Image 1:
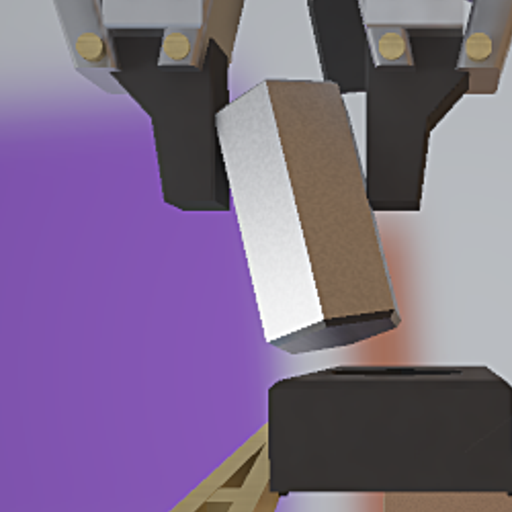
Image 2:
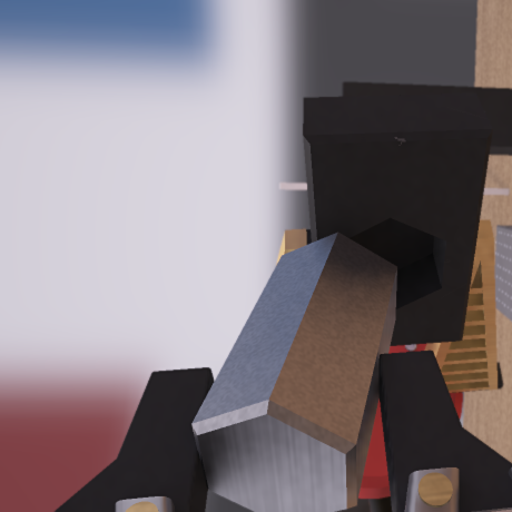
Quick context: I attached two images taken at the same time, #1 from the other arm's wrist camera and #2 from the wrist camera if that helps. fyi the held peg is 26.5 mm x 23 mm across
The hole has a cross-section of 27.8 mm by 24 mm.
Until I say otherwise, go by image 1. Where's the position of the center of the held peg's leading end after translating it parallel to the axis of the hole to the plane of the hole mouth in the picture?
(339, 371)
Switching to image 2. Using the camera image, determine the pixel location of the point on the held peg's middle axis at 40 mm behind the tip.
(283, 445)
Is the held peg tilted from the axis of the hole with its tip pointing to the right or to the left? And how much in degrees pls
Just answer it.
Right, 13.8°
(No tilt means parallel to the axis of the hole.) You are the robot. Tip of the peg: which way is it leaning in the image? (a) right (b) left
a
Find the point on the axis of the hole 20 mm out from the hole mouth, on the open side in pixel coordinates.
(400, 340)
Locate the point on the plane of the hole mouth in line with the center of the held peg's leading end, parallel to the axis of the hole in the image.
(339, 263)
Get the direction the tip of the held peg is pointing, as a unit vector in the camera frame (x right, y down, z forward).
[0.13, -0.52, 0.85]
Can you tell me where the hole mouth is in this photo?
(388, 268)
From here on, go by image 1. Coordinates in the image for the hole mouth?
(395, 372)
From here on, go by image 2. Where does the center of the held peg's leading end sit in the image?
(341, 284)
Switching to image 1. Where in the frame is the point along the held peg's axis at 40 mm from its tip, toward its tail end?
(289, 133)
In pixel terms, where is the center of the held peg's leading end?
(339, 337)
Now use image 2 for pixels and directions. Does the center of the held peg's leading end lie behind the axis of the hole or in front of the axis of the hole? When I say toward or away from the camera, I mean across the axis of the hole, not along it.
In front
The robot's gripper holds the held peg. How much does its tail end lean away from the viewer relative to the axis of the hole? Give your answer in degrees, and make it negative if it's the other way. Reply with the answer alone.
-8.9
